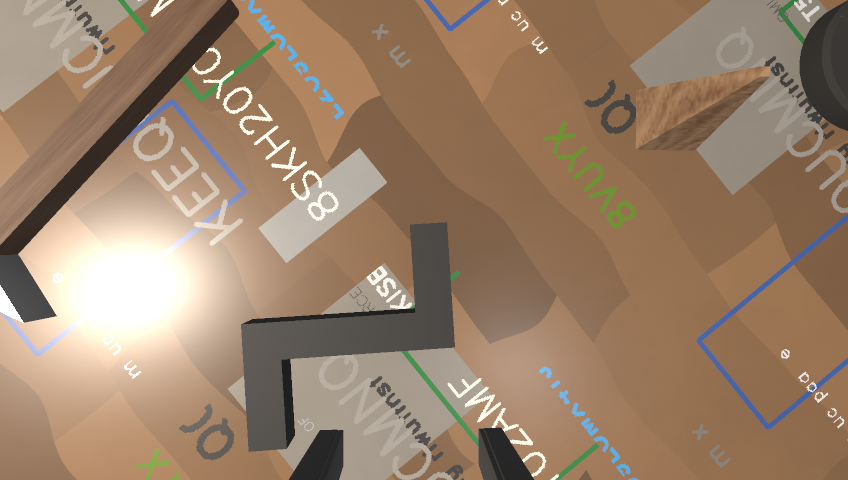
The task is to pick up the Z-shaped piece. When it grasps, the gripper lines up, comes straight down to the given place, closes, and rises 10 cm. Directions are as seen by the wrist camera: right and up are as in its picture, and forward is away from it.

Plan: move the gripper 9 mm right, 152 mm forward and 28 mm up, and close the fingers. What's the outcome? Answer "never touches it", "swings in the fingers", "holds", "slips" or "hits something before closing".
holds

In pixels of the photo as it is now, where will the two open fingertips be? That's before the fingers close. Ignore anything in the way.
[399, 294] and [463, 294]

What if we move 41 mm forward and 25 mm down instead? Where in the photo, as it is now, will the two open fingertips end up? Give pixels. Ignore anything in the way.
[361, 464] and [466, 463]
